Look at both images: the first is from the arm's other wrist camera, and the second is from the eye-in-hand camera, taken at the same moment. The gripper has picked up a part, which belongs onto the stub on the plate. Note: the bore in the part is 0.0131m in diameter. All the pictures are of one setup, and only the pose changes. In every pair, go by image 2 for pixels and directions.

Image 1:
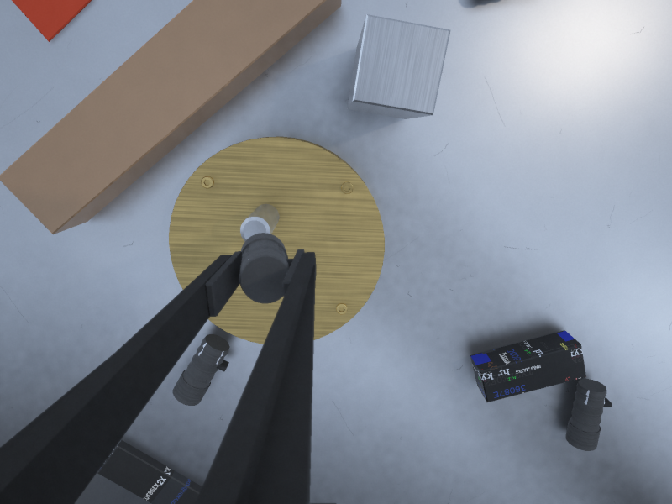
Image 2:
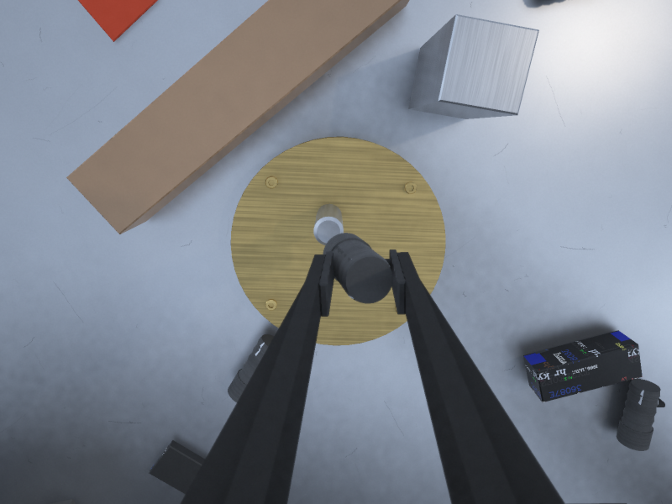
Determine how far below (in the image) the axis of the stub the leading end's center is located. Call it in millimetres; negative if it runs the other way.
4.3
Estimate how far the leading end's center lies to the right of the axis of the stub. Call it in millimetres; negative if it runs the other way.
6.2
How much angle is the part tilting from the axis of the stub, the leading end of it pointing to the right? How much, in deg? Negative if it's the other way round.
-10
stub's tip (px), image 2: (328, 231)

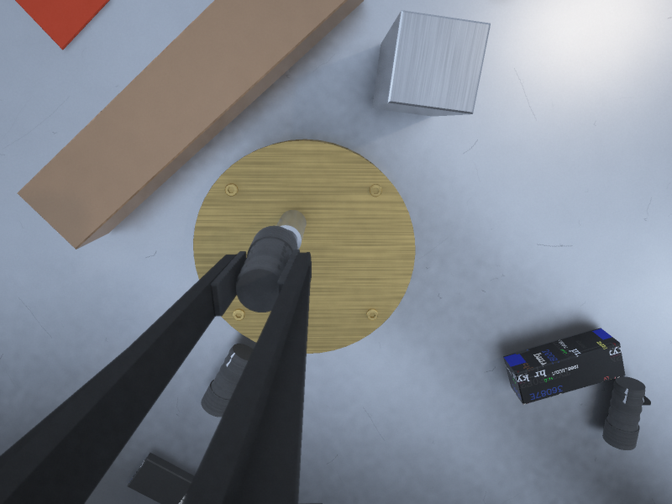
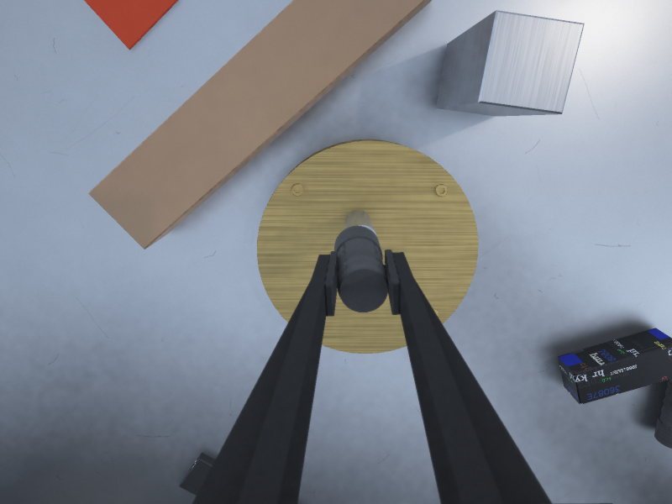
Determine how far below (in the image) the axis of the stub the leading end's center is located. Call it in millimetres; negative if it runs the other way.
-0.8
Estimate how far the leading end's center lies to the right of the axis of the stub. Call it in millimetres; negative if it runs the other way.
-2.7
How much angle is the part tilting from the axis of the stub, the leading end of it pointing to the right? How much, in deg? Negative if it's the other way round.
0
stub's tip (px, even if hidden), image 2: (362, 241)

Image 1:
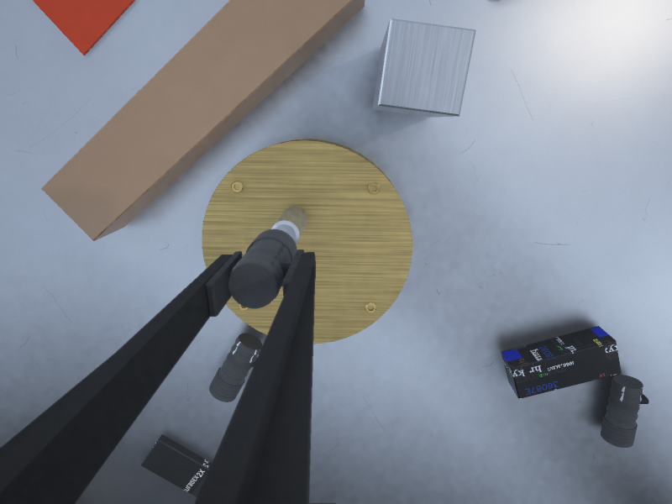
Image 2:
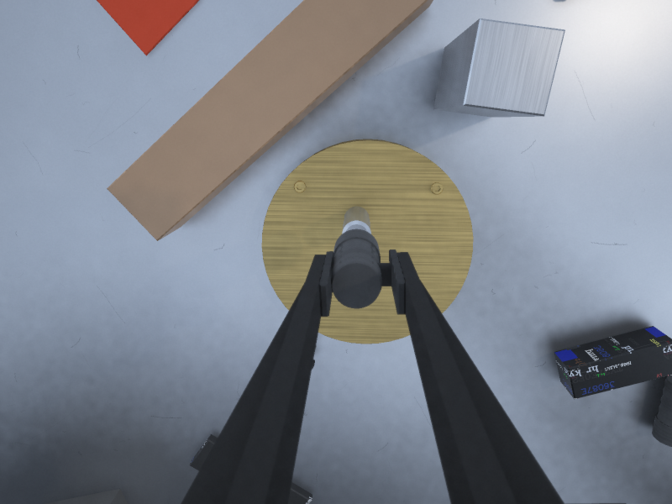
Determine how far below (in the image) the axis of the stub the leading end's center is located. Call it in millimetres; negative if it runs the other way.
0.0
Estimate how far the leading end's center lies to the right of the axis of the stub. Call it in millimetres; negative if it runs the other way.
0.0
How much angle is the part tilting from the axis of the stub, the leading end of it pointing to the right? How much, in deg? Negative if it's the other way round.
0
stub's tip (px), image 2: (356, 235)

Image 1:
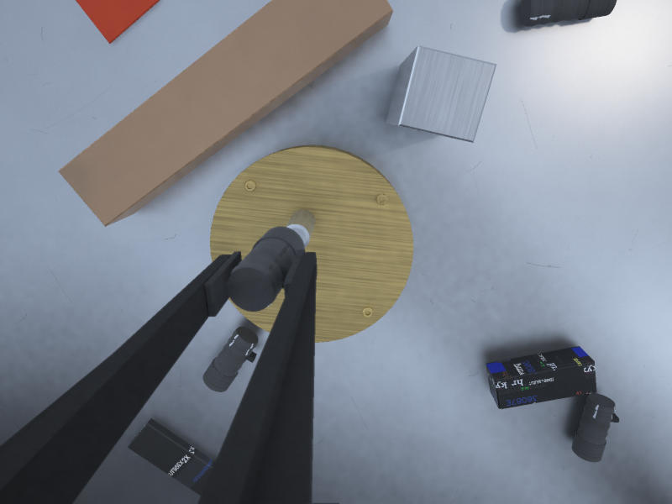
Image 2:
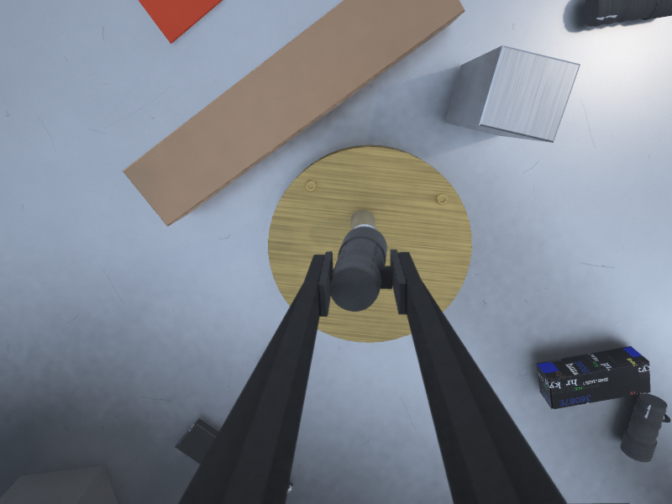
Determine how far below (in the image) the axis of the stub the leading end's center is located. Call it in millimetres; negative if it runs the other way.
-4.5
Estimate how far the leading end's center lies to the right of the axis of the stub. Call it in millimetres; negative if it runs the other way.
-0.8
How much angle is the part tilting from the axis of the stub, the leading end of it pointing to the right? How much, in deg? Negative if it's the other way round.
7
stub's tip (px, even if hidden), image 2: (364, 238)

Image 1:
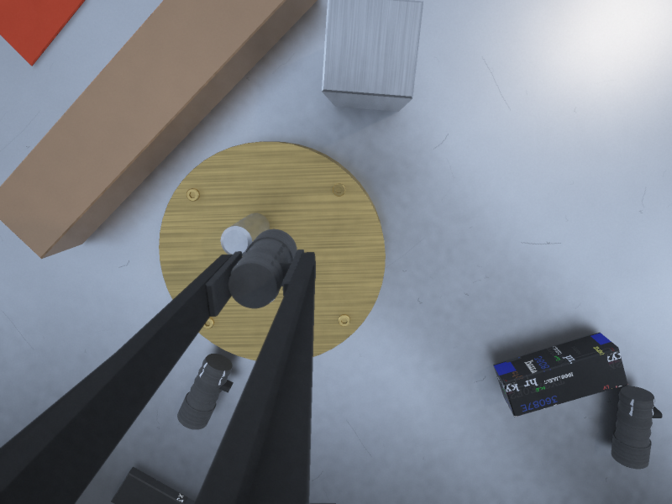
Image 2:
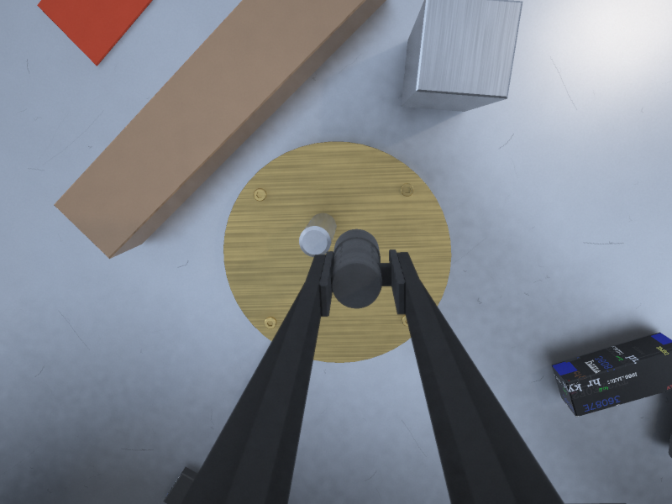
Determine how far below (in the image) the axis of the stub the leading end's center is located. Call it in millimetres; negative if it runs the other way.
1.8
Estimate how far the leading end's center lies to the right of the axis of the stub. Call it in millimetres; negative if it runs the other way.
16.0
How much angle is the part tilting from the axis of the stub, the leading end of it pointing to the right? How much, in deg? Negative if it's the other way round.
-1
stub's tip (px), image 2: (314, 242)
